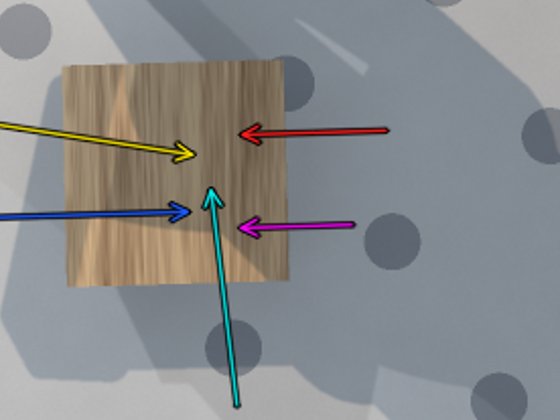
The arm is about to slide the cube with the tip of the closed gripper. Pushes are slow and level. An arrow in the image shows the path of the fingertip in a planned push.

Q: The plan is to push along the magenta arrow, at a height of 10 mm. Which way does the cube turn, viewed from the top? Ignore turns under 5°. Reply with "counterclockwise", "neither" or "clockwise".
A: clockwise
